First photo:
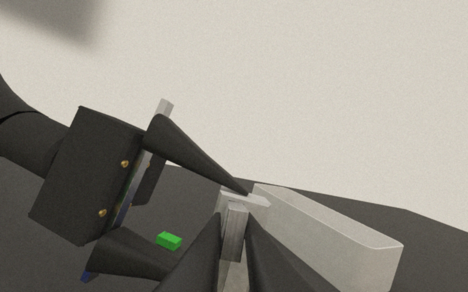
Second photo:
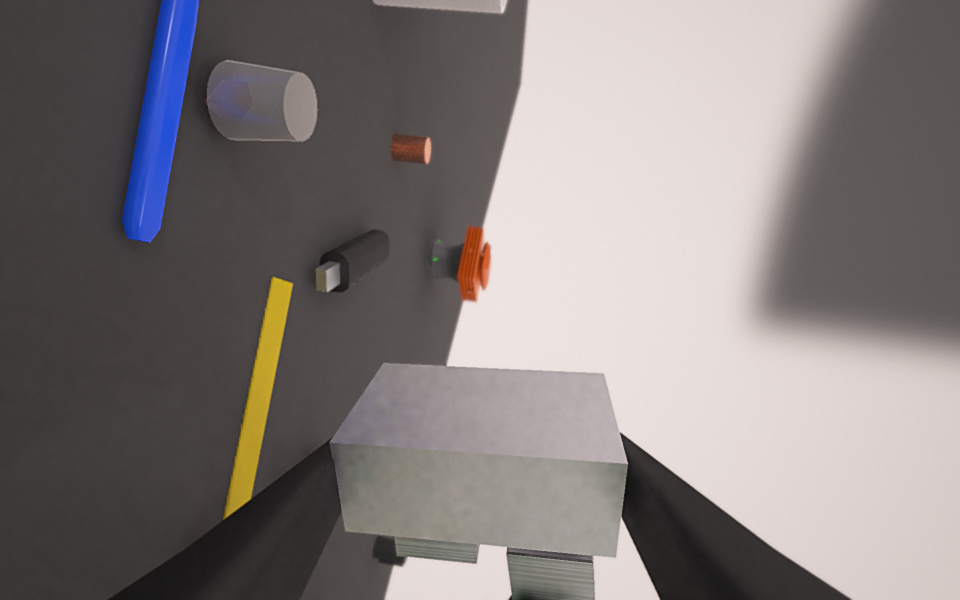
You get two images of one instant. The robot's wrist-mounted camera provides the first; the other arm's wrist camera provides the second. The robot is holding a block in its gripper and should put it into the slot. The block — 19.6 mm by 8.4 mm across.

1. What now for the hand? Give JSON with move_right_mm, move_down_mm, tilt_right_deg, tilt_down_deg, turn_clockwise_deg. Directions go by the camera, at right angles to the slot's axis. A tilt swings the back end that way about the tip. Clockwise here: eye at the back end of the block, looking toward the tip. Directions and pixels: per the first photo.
{"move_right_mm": 0.1, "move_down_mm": 1.7, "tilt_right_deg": -1, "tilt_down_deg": 6, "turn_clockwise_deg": 5}

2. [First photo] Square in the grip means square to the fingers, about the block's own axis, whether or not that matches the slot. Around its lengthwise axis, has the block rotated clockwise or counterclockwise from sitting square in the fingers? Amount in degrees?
11° clockwise
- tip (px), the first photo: [231, 220]
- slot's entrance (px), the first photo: [231, 219]
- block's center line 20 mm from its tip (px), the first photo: [233, 228]
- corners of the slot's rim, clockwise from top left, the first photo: [228, 199], [244, 204], [234, 238], [219, 234]
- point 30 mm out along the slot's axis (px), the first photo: [232, 238]
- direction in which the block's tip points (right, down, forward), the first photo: [-0.04, 0.16, 0.99]
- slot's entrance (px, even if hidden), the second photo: [543, 513]
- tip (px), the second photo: [549, 541]
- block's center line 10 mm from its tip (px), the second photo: [552, 572]
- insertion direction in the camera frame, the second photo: [-0.02, -0.93, -0.36]
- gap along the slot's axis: 7.9 mm
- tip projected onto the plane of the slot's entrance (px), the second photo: [551, 515]
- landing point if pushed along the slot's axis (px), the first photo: [231, 216]
